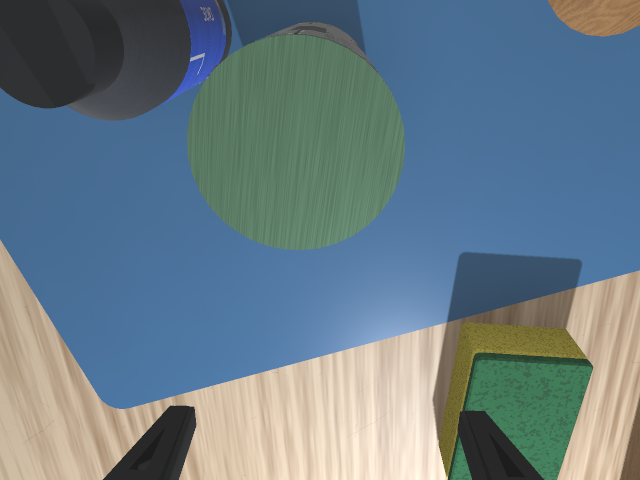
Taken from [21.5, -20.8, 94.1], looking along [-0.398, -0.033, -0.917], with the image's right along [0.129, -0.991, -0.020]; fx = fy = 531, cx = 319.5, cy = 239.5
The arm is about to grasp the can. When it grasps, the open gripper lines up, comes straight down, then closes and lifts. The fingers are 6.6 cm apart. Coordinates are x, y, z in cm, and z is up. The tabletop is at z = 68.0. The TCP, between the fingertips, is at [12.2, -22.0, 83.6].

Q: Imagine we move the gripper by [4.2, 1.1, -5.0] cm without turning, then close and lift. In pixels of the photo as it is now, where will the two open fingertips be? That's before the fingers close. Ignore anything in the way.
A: [201, 189] and [418, 192]

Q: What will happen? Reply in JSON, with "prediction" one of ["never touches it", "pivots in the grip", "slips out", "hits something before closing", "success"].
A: {"prediction": "slips out"}

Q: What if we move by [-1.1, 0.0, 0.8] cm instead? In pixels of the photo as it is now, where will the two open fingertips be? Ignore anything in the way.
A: [187, 470] and [454, 475]

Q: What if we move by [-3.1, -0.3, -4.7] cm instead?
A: [231, 392] and [417, 396]

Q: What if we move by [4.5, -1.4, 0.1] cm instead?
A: [265, 264] and [571, 268]
